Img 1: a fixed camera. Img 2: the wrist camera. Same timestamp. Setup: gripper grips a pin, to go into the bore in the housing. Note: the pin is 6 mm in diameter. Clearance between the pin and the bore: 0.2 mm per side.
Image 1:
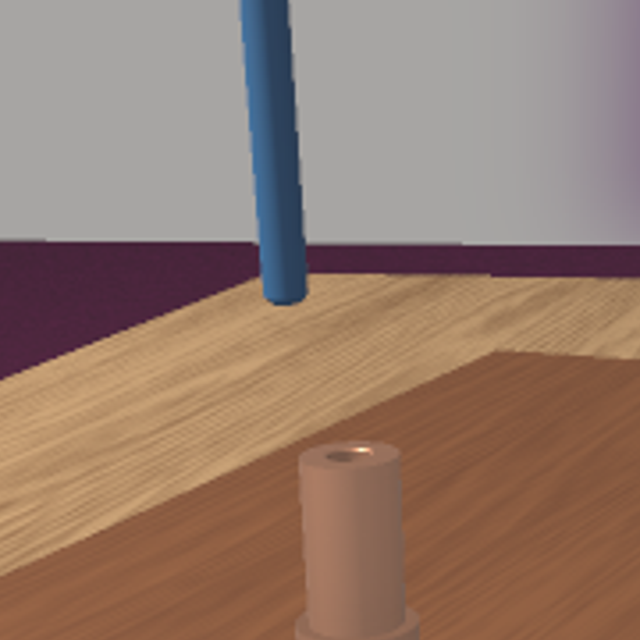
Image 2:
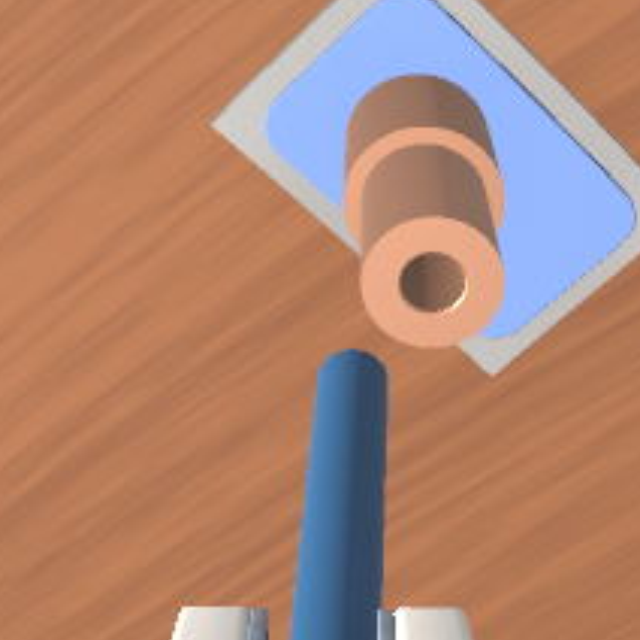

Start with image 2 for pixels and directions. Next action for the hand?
Swing the pin's rear end 2 degrees toward the camera, pivoting on its leading end. Shift the pin 7.6 mm right and 0.7 mm away from the camera. Then guide it straight in.
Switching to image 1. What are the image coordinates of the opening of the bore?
(349, 454)
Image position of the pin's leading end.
(286, 301)
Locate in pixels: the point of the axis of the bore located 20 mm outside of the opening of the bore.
(341, 304)
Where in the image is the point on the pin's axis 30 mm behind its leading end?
(267, 49)
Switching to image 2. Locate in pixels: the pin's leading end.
(353, 375)
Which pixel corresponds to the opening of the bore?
(433, 283)
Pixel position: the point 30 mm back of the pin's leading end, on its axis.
(339, 584)
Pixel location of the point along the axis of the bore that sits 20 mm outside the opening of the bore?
(442, 372)
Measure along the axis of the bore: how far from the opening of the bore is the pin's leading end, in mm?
21.3 mm
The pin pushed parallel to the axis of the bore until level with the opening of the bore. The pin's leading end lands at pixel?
(354, 280)
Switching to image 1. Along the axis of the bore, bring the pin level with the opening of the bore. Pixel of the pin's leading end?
(296, 462)
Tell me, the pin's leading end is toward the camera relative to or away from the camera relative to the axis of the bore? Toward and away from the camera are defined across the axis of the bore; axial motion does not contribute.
toward
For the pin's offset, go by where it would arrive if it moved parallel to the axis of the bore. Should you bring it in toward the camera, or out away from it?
Out away from it
